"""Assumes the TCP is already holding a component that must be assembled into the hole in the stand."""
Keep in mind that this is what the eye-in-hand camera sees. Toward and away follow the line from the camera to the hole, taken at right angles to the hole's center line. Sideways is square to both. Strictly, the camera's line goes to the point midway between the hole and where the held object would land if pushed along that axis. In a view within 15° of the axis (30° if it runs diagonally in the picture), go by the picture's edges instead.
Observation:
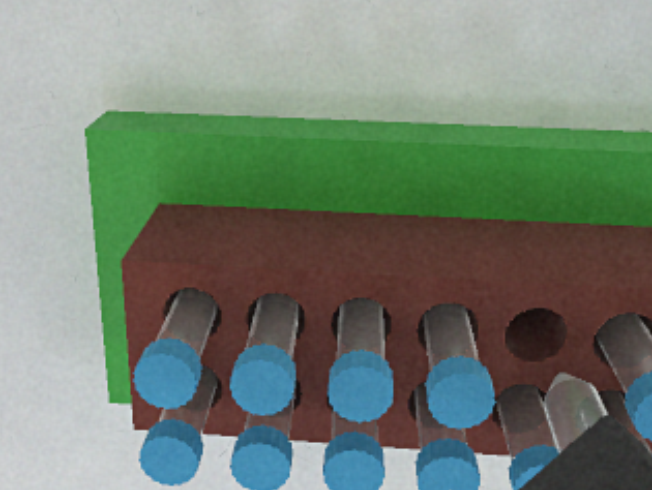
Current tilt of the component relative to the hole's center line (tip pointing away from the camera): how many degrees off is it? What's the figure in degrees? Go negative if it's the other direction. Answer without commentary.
0

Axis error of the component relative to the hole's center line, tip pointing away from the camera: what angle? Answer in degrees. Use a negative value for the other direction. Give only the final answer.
0
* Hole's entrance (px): [535, 335]
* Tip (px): [561, 378]
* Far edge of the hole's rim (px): [545, 359]
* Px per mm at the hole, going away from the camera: 3.7
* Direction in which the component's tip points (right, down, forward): [0.11, -0.51, 0.85]
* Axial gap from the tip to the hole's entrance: 0.0222 m
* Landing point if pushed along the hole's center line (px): [542, 332]
